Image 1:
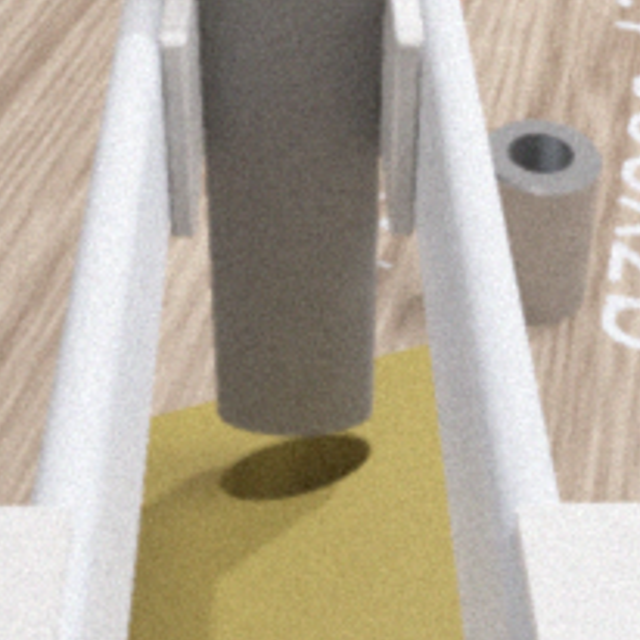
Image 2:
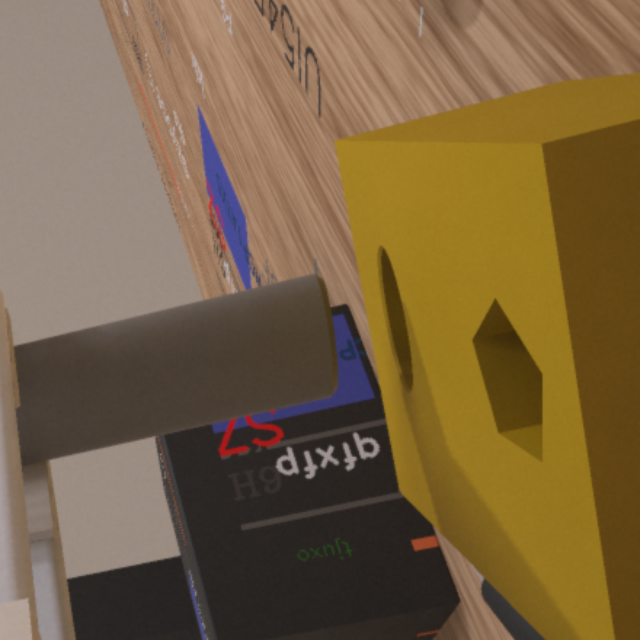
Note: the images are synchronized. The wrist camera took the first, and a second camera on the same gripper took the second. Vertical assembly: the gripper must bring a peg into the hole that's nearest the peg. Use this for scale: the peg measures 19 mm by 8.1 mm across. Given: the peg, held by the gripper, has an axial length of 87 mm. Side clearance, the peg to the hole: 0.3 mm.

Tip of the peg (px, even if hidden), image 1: (295, 415)
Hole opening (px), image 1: (295, 464)
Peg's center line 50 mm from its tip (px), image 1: (291, 75)
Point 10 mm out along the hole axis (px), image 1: (295, 407)
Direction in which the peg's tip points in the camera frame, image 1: [0.01, 0.86, 0.51]
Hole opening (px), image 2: (395, 320)
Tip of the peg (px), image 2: (329, 335)
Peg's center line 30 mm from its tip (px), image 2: (107, 387)
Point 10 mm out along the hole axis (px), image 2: (317, 338)
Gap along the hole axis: 8.5 mm
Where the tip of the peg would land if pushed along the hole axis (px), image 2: (394, 320)
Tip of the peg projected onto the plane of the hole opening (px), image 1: (295, 464)
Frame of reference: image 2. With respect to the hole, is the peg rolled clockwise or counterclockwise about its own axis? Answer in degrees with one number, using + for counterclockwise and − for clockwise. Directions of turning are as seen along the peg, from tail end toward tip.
-19
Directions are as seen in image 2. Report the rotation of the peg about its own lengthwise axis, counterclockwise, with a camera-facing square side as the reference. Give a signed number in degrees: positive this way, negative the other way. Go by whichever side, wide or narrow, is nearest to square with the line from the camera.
-33
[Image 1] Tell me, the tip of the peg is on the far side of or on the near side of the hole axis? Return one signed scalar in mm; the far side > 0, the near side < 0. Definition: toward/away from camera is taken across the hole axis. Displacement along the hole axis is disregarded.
0.1
